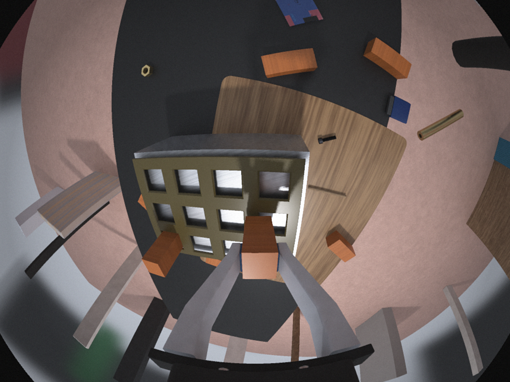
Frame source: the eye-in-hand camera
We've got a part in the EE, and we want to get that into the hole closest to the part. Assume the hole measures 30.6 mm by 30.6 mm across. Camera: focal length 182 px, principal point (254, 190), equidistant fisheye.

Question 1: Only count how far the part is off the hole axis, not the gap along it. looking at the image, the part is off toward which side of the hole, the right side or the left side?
the left side
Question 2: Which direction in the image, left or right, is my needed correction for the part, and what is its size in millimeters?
Right, 15.5 mm
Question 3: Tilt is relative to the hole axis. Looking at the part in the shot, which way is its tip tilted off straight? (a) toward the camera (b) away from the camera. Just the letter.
b
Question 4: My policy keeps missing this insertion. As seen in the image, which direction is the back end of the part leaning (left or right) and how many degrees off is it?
Right, 7 degrees
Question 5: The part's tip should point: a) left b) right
b
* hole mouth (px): (272, 225)
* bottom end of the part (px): (258, 227)
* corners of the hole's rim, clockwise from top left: (259, 213), (286, 214), (284, 235), (259, 233)
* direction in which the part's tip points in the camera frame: [0.00, -0.28, 0.96]
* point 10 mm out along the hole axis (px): (271, 230)
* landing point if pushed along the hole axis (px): (259, 223)
